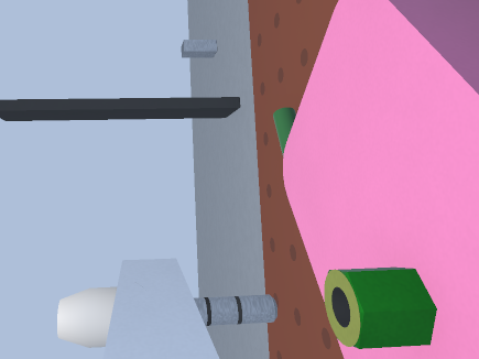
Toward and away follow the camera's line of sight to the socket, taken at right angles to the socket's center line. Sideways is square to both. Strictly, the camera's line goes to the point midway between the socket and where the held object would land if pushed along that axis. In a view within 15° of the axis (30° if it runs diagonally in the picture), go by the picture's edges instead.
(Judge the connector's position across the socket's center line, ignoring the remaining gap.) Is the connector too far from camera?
Yes
